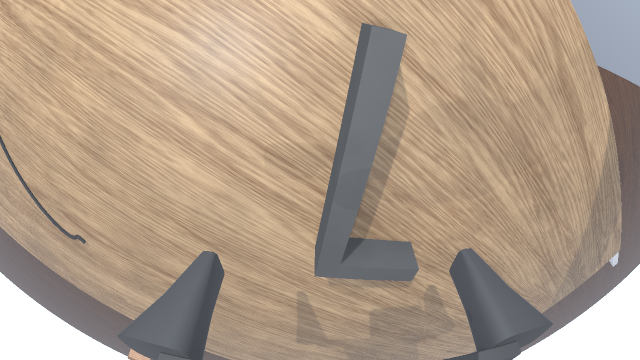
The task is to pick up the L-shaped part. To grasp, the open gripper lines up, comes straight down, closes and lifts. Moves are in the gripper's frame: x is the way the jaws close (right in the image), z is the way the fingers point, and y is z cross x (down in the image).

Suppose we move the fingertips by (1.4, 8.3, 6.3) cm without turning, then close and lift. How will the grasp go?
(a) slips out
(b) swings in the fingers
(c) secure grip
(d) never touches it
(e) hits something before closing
a

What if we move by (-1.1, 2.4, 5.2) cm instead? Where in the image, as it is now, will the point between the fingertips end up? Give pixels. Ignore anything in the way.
(315, 222)

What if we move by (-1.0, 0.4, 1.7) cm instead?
(317, 243)

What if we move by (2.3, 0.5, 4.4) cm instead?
(377, 207)

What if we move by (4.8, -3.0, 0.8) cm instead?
(460, 198)

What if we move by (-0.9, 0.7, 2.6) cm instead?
(318, 233)

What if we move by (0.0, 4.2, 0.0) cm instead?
(336, 312)

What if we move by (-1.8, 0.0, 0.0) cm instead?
(297, 267)
